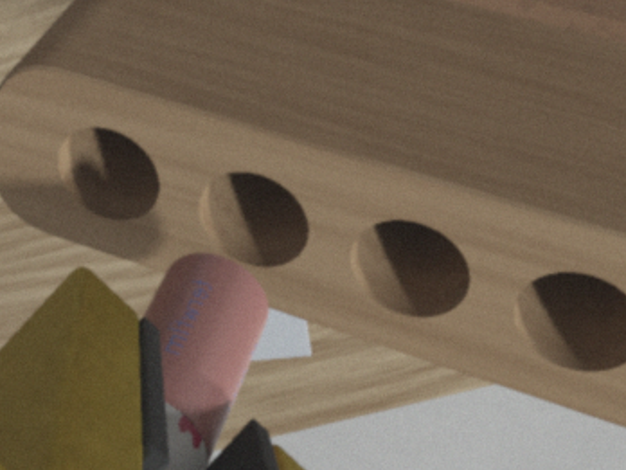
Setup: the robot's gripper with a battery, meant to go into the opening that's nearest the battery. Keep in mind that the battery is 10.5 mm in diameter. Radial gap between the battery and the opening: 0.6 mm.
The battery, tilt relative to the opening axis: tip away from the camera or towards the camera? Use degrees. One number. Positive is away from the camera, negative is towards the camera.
0

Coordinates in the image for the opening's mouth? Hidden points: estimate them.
(253, 220)

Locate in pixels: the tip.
(216, 295)

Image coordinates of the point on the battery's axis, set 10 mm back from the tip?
(182, 368)

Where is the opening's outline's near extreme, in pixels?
(272, 179)

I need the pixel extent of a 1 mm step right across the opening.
9.9

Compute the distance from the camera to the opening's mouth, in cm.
13.3 cm

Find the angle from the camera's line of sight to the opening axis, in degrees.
41

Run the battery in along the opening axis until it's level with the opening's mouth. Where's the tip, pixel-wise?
(250, 223)

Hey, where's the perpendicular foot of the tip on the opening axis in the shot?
(219, 292)

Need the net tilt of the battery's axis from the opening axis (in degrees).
0
